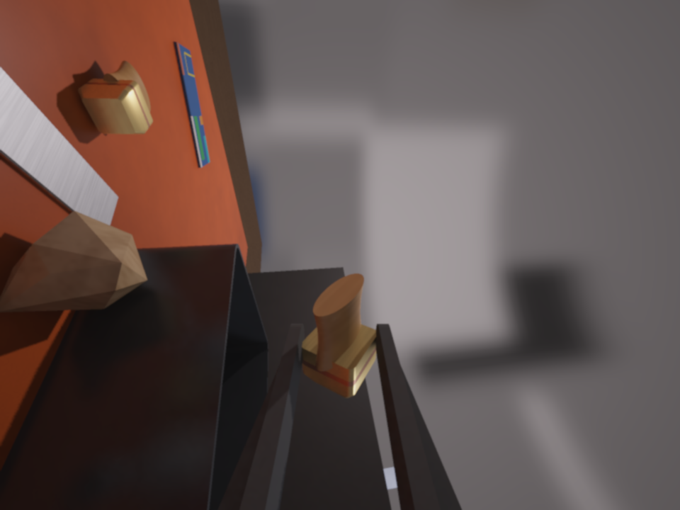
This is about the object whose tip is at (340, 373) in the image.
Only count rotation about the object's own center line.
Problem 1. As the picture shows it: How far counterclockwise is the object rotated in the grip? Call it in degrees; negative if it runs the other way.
-30
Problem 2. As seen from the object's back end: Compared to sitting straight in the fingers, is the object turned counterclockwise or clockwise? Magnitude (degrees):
30° clockwise
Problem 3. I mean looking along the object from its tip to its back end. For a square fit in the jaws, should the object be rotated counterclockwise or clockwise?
clockwise
